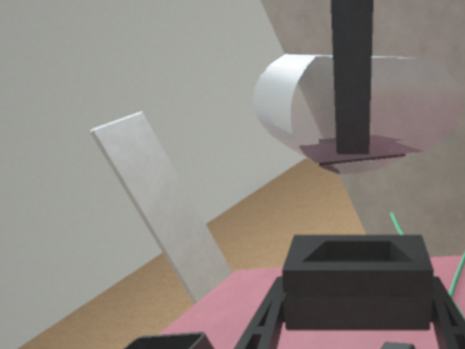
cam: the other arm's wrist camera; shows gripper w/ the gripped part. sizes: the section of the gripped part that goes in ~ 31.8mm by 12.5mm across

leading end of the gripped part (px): (355, 170)
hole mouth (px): (357, 250)
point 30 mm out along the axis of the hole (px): (357, 167)
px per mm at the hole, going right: 2.9
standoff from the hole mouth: 27.9 mm
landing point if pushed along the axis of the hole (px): (355, 245)
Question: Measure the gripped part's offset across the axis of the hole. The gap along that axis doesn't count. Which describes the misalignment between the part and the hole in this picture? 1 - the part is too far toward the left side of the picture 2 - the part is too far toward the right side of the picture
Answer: 1
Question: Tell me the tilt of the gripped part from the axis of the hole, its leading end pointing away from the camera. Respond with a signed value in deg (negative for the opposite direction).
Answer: 0
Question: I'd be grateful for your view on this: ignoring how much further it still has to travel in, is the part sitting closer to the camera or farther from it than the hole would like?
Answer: farther
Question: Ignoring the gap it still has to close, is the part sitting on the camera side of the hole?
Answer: No
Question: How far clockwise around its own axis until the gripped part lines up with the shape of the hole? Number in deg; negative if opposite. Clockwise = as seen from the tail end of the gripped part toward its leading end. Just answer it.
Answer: 28
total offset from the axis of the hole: 4.5 mm
